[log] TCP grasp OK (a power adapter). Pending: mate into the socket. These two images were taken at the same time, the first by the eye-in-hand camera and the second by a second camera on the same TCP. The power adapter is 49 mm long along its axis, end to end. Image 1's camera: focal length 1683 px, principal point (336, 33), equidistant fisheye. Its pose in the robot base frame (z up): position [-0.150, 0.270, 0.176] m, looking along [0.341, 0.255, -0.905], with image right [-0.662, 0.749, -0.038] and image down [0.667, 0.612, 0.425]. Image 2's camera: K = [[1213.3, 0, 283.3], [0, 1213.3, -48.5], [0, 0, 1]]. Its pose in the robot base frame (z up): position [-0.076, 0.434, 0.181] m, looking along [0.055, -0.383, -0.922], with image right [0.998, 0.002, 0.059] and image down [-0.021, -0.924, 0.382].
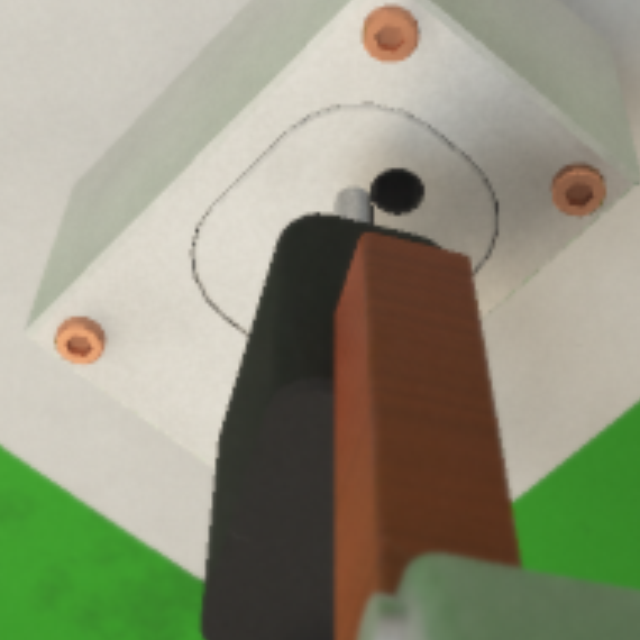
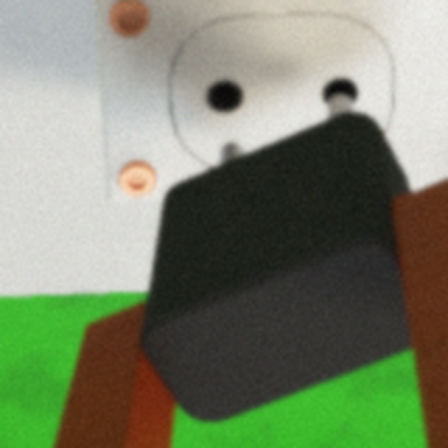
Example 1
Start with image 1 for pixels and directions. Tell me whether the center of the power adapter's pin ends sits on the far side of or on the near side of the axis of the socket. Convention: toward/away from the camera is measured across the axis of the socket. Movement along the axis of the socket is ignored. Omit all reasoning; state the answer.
Near side
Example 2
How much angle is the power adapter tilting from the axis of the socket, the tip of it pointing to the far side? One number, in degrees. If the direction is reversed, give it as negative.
3
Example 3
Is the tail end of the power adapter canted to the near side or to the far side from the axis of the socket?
Near side
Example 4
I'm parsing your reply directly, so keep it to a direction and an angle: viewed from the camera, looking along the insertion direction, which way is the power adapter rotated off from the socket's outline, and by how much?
counterclockwise 26°
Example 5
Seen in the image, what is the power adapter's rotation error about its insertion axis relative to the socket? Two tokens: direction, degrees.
anticlockwise 26
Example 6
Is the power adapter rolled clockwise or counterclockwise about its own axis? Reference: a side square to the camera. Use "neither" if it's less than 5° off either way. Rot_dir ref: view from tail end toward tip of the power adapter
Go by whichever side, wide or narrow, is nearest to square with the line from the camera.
Clockwise
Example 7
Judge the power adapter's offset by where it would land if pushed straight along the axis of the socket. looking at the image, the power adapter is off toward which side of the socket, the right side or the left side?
the left side
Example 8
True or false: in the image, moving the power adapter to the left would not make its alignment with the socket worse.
False
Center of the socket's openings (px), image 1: (343, 242)
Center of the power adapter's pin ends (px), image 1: (331, 271)
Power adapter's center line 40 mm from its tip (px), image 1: (329, 486)
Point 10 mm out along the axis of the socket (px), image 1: (340, 288)
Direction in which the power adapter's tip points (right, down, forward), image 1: [0.00, -0.38, 0.92]
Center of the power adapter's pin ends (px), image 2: (285, 129)
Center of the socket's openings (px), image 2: (282, 95)
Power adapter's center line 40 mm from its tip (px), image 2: (286, 291)
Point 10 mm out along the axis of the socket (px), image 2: (286, 126)
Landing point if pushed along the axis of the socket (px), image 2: (282, 103)
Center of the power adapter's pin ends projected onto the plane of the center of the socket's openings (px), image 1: (333, 234)
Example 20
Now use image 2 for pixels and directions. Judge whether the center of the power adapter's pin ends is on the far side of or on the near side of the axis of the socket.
Far side
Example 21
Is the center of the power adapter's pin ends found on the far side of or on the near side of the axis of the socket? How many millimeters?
Far side, 2 mm
